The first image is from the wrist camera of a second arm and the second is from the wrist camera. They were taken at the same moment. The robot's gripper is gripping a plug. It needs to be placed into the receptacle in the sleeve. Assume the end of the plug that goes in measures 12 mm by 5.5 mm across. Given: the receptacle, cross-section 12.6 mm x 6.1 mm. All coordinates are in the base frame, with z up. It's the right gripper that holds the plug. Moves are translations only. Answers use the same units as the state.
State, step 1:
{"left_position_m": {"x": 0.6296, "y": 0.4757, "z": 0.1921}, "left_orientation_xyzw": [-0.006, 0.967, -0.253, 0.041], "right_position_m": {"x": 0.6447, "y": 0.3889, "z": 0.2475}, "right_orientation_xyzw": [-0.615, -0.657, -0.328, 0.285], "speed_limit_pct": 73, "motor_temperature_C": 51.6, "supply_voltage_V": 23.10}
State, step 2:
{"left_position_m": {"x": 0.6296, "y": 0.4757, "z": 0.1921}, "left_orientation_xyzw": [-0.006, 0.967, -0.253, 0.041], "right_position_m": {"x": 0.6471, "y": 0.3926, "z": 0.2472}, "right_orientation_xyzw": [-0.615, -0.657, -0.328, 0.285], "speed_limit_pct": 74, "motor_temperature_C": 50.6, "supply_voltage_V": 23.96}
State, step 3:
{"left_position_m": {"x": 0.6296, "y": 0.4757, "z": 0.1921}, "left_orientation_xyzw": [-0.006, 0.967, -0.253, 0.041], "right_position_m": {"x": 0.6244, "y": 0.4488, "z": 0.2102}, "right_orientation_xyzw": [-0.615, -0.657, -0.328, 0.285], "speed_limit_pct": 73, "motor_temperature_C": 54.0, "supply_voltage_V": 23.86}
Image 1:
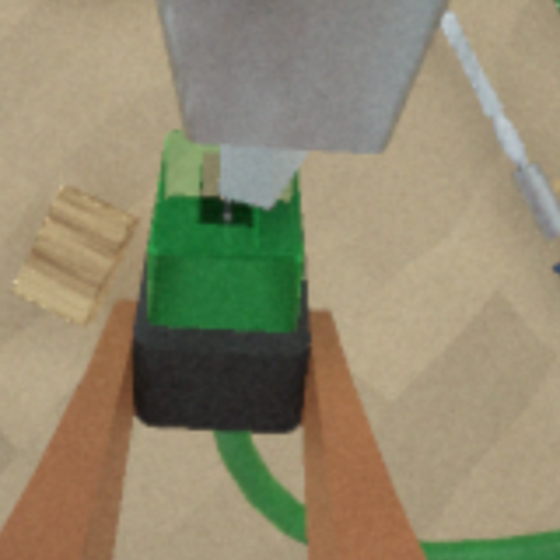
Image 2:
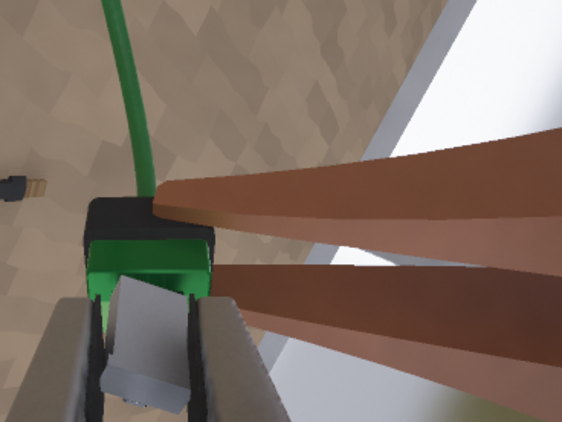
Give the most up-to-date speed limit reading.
73%
